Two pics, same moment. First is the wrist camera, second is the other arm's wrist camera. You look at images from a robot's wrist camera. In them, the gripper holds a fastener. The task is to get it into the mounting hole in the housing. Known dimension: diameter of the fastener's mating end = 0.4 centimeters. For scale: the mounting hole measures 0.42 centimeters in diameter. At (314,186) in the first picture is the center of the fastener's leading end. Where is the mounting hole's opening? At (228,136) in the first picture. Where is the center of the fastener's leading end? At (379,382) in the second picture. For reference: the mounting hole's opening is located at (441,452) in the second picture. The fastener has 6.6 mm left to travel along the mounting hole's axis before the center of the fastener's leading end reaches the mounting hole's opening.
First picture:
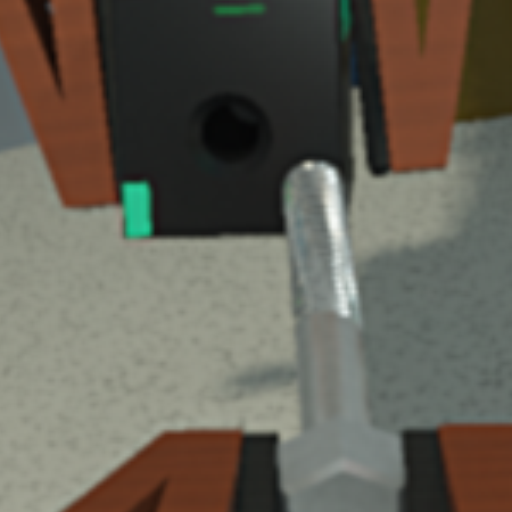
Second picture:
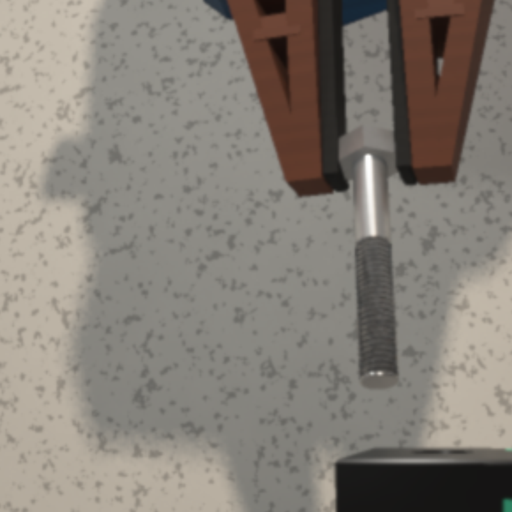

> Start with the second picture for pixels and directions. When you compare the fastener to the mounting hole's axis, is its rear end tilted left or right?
left
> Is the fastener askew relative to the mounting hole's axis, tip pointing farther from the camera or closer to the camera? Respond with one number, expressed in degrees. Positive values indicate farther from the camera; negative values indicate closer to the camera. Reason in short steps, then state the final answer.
If it were straight, the fastener would be seen about 92° from end-on
It's seen about 113° from end-on
Its rear end leans 113 - 92 = 21° farther from the camera, so its tip points closer to the camera
So: -21
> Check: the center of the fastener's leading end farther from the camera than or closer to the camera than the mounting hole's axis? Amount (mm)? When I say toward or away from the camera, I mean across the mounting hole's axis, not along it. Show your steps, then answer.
Tip at (379,382), mounting hole at (441,452)
Gap along the axis ≈ 6.6 mm
Pushed straight in, it lands at (379,450)
Its miss has a component of 1.9 px farther from the camera
Scale that way ≈ 0.61 px/mm
Offset = 1.9 / 0.61 = 3.1 mm
So: farther, 3.1 mm
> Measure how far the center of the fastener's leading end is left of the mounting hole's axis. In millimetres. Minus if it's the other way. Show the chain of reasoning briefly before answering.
Tip at (379,382), mounting hole at (441,452)
Gap along the axis ≈ 6.6 mm
Pushed straight in, it lands at (379,450)
Its miss has a component of 62.1 px left
Scale that way ≈ 10.5 px/mm
Offset = 62.1 / 10.5 = 5.9 mm
So: +5.9
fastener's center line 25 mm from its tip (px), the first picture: (337,445)
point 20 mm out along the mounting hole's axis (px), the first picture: (190,196)
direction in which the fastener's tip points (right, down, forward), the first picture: [-0.01, -0.60, 0.80]
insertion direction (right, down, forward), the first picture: [0.10, -0.27, 0.96]
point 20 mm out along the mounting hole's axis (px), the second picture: (439,239)
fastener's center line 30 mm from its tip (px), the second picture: (368,143)
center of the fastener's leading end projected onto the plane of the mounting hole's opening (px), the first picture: (319,167)
